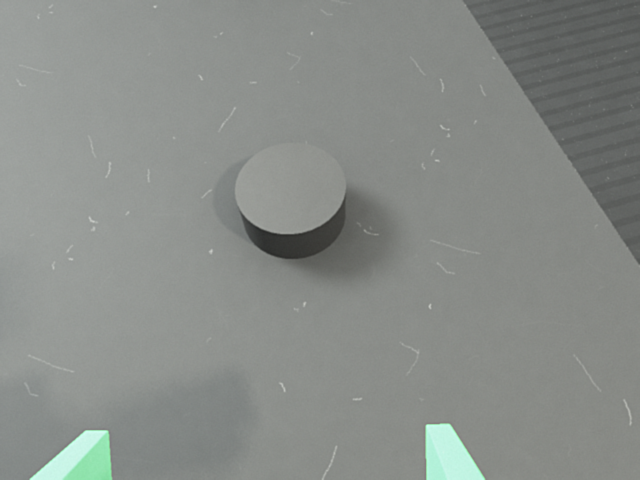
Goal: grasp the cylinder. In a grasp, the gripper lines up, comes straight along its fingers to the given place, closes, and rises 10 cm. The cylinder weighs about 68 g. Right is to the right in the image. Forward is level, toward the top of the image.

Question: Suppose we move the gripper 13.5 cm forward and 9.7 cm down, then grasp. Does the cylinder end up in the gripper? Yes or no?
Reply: Yes

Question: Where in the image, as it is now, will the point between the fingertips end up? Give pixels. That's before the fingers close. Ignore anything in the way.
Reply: (299, 225)

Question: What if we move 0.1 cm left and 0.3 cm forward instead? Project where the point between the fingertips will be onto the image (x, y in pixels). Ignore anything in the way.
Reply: (263, 458)

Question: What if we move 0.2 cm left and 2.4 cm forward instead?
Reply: (265, 379)

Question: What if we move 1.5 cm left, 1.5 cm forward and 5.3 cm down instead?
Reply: (245, 444)

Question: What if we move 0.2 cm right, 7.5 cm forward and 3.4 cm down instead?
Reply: (291, 274)
